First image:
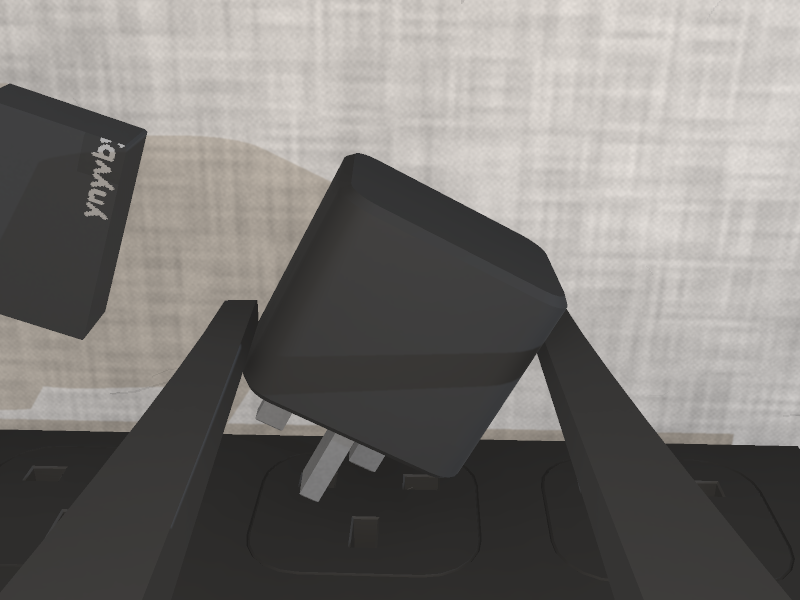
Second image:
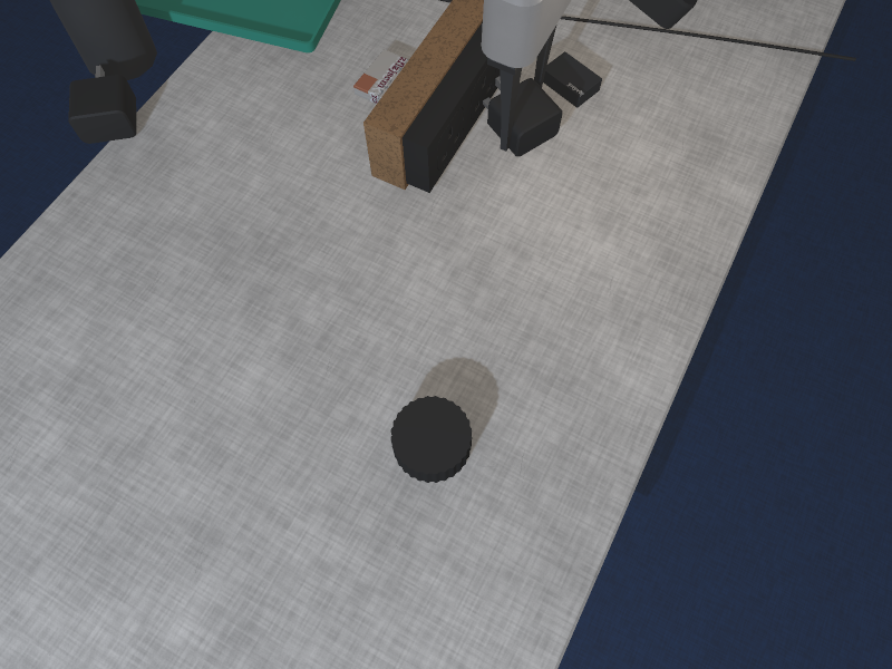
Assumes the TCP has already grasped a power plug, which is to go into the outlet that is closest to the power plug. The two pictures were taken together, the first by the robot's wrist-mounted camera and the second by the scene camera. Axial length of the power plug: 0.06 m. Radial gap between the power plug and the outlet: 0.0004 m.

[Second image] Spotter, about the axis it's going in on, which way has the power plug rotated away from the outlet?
Counterclockwise

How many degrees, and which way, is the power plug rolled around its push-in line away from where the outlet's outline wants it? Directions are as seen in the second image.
2° counterclockwise.

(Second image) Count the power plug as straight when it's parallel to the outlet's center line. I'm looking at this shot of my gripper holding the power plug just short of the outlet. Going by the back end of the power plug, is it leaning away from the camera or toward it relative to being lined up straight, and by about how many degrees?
Toward the camera, 18°

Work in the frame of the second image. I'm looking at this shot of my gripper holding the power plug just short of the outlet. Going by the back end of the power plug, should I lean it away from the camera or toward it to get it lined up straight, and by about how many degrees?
Away from the camera, 18°

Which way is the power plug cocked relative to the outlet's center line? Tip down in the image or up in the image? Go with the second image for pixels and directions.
Up

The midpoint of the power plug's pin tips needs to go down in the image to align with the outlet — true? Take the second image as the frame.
Yes

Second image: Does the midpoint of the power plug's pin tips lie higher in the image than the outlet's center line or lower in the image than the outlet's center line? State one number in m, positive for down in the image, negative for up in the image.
-0.0058

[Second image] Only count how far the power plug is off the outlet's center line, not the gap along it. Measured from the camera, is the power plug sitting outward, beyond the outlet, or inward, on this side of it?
Outward

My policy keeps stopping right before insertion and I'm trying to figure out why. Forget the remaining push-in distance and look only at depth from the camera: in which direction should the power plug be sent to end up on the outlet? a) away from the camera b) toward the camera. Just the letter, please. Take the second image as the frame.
b
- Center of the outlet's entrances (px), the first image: (366, 508)
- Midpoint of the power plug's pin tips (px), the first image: (312, 466)
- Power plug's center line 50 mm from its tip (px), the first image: (430, 265)
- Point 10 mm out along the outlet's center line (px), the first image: (366, 466)
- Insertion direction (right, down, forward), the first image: [0.00, 0.91, 0.41]
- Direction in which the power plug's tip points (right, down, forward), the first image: [-0.47, 0.81, 0.34]
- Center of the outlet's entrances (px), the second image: (483, 89)
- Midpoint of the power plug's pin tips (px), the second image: (496, 86)
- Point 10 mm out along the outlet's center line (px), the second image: (494, 93)
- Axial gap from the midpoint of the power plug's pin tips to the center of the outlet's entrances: 0.0069 m
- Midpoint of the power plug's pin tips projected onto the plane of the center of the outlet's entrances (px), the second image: (489, 83)
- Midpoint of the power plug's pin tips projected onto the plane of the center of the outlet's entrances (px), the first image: (313, 494)
